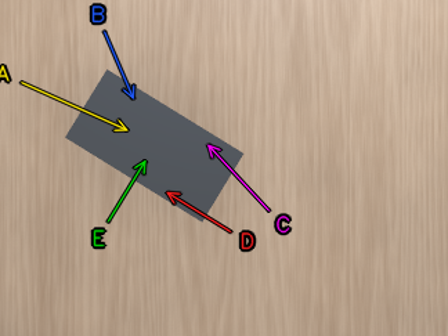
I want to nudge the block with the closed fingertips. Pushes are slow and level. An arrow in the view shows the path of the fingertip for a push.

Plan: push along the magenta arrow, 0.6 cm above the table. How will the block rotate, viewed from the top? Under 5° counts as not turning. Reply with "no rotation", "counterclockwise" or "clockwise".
counterclockwise
